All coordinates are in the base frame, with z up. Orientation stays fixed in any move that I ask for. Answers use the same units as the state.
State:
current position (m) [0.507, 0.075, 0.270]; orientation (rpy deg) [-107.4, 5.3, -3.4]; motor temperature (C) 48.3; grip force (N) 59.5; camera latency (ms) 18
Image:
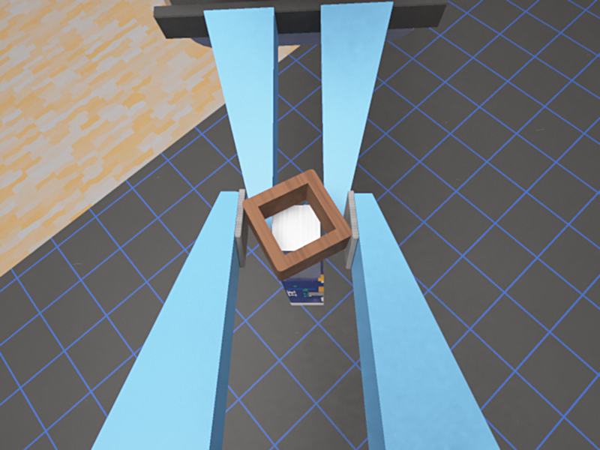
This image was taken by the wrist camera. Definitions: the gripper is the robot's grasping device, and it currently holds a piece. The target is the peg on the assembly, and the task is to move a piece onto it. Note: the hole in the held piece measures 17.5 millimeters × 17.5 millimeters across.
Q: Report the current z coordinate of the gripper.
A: 0.270
